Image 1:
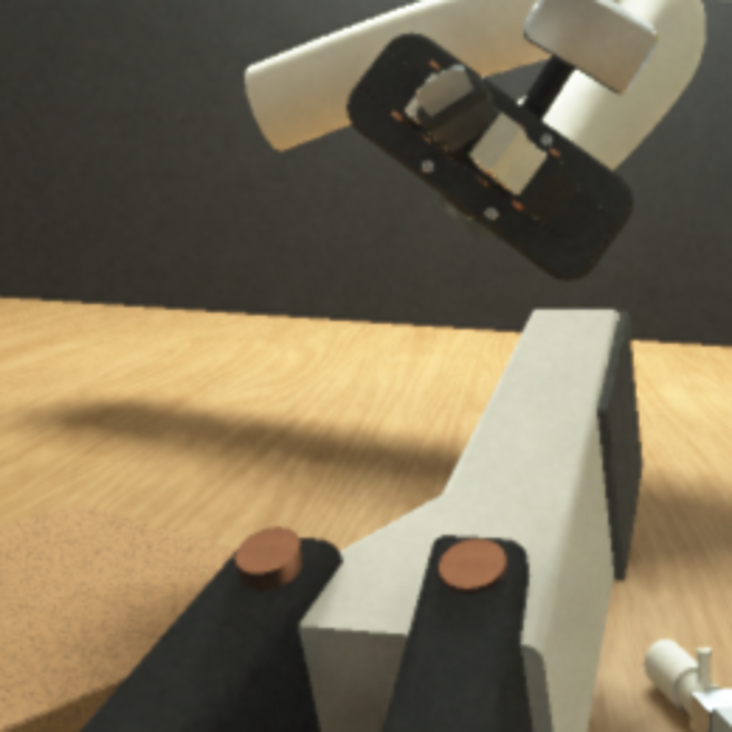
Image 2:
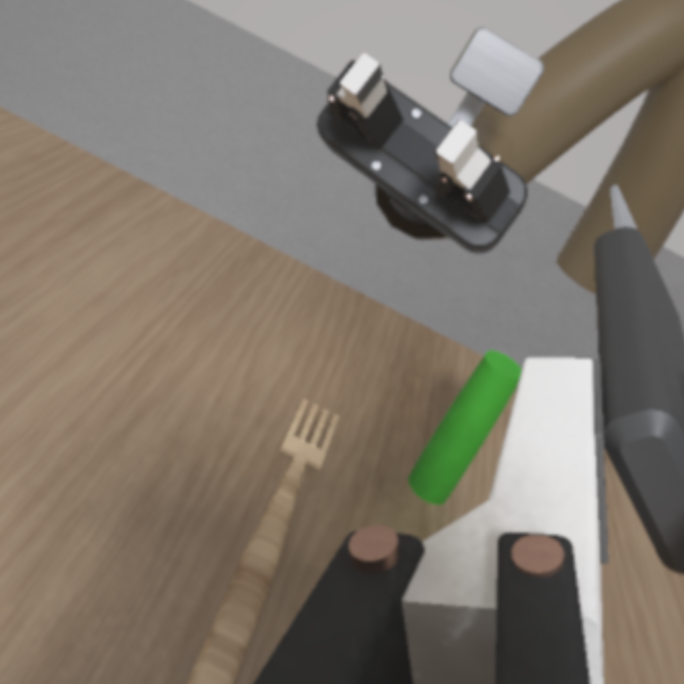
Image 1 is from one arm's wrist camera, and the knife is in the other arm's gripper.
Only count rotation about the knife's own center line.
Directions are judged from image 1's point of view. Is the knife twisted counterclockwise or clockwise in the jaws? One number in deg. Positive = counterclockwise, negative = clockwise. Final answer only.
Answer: -20.8
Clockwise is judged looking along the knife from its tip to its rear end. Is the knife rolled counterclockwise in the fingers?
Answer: no
